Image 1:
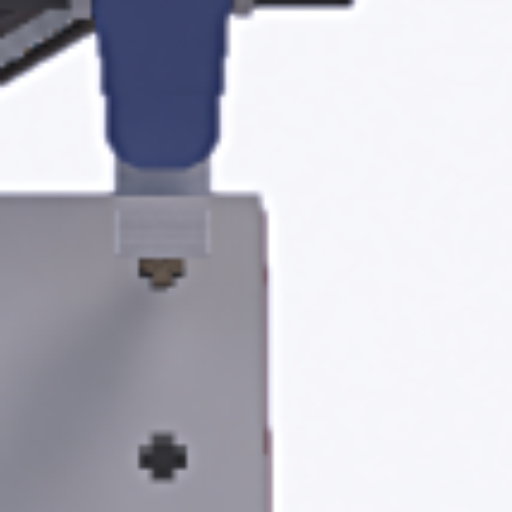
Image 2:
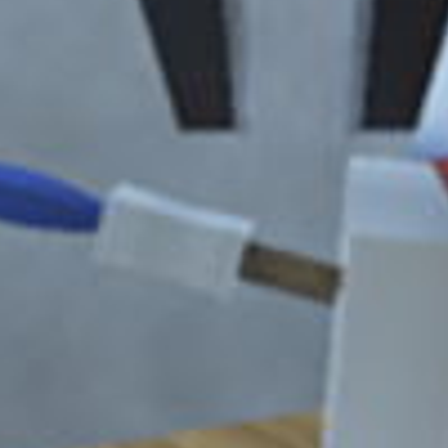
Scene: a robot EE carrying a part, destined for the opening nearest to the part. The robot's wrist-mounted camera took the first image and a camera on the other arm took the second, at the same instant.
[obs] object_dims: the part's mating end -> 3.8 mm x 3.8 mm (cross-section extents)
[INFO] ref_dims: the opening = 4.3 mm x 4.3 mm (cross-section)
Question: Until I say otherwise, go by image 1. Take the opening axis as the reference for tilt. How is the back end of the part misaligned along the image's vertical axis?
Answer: Tilted up
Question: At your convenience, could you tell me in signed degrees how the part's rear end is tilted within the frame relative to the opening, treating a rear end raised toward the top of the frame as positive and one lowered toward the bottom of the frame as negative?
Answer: +11°
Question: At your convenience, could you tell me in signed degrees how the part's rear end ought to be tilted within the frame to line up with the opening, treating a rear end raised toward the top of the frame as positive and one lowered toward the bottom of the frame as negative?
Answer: -11°
